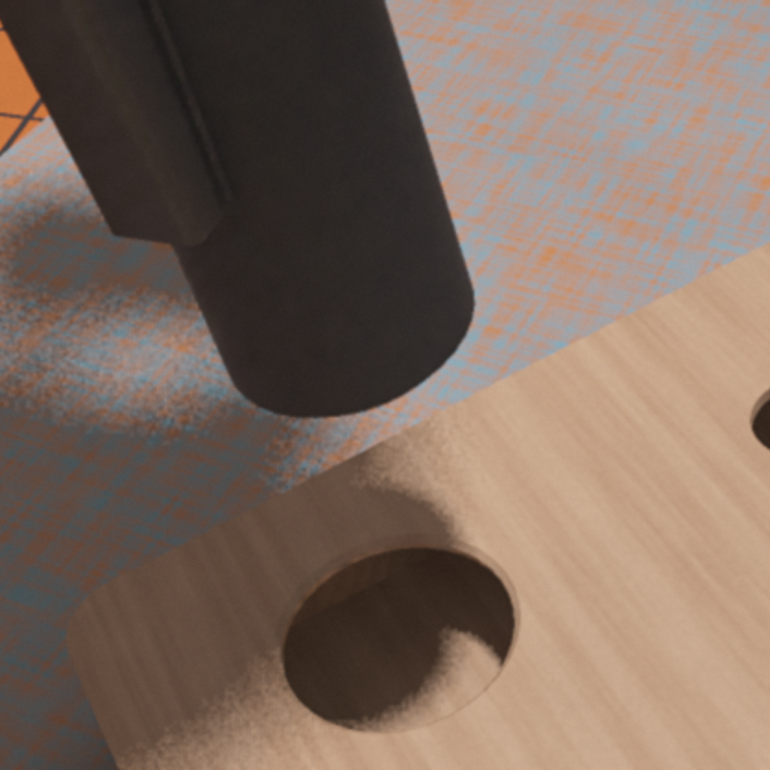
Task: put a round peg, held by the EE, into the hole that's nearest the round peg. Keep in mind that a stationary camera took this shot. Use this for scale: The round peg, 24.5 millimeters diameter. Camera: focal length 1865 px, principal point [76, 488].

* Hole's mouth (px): [393, 629]
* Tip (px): [353, 340]
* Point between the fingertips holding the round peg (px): [258, 101]
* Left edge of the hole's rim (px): [282, 669]
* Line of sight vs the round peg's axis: 50°
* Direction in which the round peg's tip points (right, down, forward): [0.36, 0.67, 0.65]
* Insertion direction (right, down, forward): [0.35, 0.66, 0.66]
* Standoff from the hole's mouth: 35.6 mm
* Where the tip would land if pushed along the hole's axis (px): [437, 574]
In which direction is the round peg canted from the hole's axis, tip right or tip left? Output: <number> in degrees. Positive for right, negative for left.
0
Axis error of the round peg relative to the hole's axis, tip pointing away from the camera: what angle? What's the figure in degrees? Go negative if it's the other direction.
-1
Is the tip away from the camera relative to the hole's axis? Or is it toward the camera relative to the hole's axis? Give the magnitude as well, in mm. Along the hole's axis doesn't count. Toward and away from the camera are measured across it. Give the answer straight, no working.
5.4 mm away
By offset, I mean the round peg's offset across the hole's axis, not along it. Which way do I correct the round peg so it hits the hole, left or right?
left
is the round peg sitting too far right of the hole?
yes
